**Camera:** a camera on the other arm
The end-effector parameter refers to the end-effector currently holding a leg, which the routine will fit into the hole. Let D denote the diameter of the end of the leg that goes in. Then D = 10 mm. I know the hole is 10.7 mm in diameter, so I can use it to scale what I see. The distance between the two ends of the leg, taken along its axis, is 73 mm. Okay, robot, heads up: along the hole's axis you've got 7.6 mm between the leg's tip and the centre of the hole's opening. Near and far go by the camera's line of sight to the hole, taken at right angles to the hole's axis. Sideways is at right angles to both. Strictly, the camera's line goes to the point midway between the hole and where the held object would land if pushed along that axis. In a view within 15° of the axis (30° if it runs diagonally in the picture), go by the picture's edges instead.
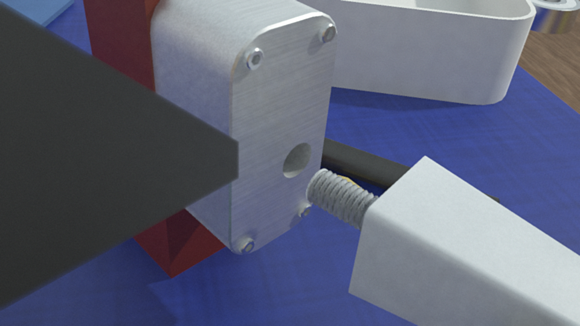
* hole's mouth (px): (297, 160)
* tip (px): (316, 184)
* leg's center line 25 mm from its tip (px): (398, 230)
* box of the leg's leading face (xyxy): [305, 168, 327, 200]
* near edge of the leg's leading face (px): (310, 180)
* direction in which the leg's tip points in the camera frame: [-0.77, -0.43, 0.47]
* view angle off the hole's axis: 58°
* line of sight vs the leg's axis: 66°
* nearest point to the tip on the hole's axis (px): (317, 174)
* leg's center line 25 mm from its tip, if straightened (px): (391, 237)
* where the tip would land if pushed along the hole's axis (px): (296, 170)
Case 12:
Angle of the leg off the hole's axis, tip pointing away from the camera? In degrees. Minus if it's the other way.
-5
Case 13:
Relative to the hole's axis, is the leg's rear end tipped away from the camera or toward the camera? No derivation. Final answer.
away
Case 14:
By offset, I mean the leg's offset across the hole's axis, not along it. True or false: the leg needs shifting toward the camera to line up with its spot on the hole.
True
